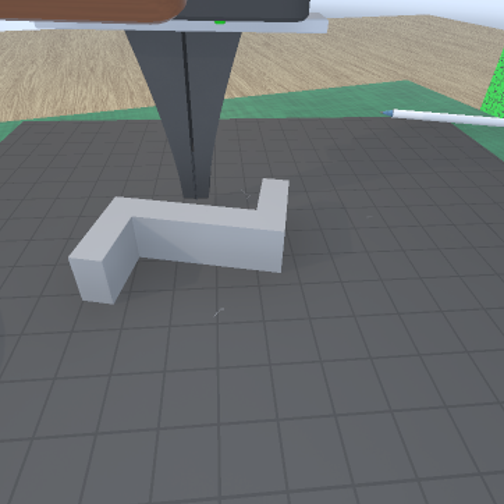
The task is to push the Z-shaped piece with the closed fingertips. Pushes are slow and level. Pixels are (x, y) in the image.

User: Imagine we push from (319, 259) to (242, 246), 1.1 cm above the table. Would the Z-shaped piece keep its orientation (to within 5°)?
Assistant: Yes.
